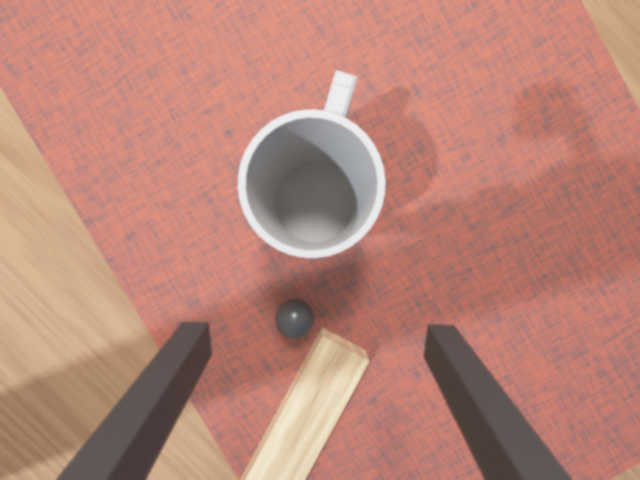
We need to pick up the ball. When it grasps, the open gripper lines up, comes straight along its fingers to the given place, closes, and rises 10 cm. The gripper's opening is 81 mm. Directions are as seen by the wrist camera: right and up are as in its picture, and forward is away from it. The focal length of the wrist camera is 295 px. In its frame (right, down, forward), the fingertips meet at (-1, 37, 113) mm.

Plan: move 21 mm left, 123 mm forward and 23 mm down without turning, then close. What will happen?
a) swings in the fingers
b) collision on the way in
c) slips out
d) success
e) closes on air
d
